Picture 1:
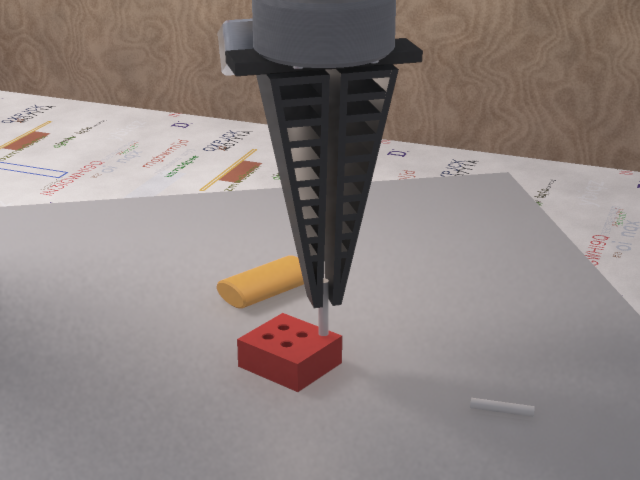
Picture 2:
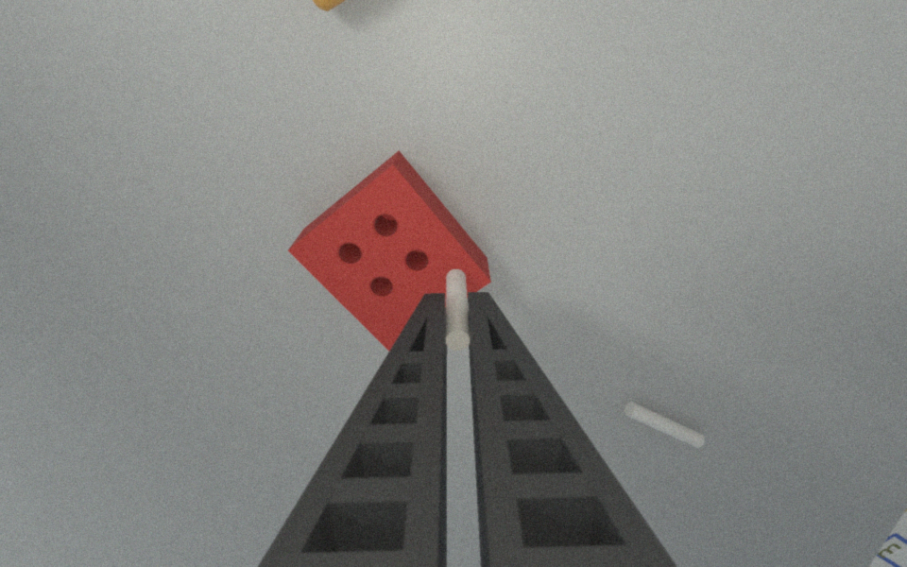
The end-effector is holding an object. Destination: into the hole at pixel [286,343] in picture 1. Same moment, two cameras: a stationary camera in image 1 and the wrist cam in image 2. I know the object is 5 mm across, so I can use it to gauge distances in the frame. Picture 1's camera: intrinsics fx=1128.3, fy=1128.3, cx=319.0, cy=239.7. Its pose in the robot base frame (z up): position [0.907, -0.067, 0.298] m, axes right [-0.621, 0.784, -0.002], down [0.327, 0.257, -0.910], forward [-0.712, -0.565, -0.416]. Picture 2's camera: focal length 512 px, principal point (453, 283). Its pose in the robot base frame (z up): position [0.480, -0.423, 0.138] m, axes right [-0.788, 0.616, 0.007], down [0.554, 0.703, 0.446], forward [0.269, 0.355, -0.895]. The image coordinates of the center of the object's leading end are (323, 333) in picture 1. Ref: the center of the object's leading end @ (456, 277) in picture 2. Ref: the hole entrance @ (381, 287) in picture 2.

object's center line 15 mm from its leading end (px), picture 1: (323, 307)
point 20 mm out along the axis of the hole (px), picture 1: (286, 308)
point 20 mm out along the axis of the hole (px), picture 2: (371, 327)
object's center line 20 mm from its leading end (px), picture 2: (457, 316)
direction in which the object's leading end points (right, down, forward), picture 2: [-0.01, -0.45, 0.90]
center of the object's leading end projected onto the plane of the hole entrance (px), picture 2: (456, 275)
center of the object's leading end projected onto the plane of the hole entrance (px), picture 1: (323, 335)

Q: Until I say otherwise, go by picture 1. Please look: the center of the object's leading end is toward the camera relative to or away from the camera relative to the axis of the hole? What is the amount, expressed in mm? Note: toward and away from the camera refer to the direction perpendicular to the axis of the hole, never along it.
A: 7.7 mm away

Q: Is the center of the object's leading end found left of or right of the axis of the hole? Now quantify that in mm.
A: 18.5 mm right

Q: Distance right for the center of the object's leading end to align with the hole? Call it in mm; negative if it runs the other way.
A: -18.5

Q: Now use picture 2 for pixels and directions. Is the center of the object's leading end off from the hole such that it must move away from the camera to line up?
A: yes

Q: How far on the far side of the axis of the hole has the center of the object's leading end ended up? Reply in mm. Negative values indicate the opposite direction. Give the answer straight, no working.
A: -6.2
